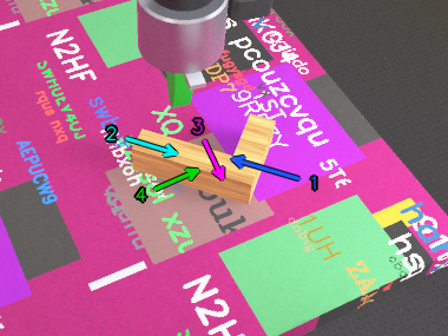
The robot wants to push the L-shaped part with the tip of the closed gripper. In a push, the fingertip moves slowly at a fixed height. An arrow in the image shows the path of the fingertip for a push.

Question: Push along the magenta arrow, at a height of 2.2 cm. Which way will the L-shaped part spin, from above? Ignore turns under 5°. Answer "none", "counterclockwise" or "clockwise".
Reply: counterclockwise
